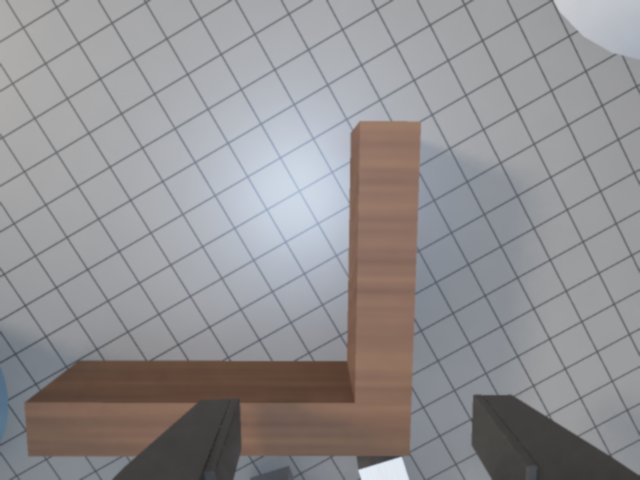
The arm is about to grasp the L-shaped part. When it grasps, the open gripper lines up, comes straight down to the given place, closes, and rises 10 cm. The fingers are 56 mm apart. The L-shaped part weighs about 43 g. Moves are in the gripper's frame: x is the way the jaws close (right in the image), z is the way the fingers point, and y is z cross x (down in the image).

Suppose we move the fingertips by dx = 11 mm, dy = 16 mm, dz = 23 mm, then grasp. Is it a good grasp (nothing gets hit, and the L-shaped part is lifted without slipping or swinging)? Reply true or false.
false

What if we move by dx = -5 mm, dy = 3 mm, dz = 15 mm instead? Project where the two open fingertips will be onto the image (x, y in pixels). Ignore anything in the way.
[232, 406] and [436, 403]

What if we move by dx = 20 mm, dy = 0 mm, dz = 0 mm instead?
[323, 422] and [552, 418]

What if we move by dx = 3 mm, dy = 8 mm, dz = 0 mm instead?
[255, 453] and [484, 449]

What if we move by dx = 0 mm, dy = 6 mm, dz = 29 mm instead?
[256, 394] and [439, 391]
